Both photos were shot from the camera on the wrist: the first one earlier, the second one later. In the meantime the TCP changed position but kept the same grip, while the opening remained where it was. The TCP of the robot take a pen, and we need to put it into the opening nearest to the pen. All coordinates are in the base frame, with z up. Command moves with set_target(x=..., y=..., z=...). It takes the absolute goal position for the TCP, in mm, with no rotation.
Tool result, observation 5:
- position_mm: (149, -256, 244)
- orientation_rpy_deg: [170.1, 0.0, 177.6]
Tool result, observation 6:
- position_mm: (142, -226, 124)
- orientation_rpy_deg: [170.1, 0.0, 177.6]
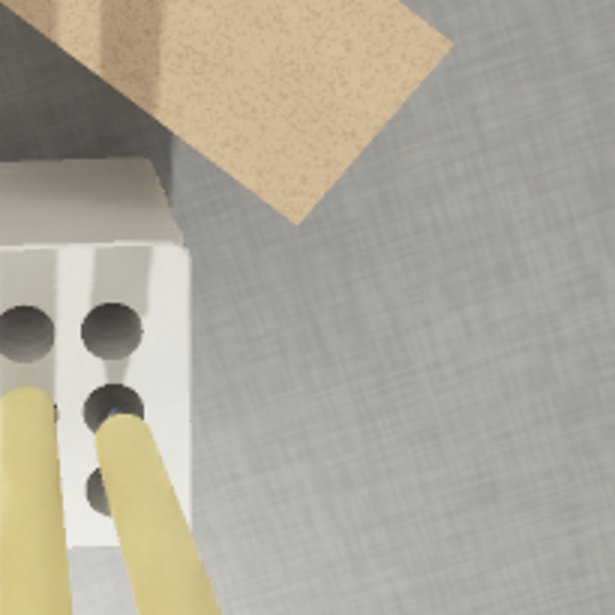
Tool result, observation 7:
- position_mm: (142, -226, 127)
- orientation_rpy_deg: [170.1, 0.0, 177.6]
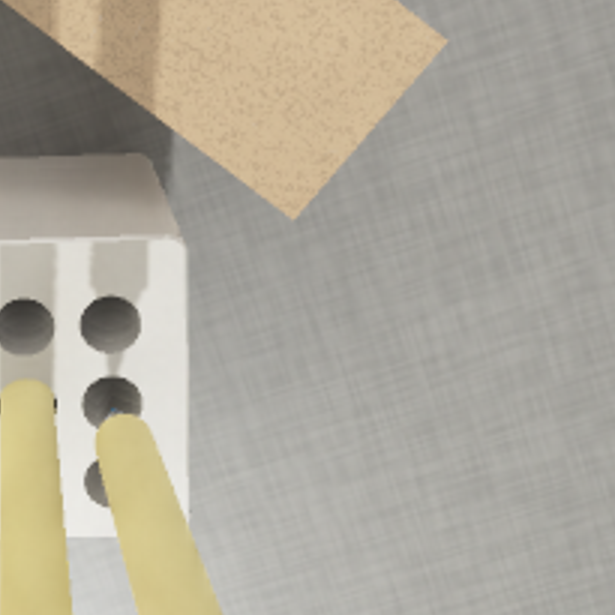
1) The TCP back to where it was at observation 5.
set_target(x=149, y=-256, z=244)
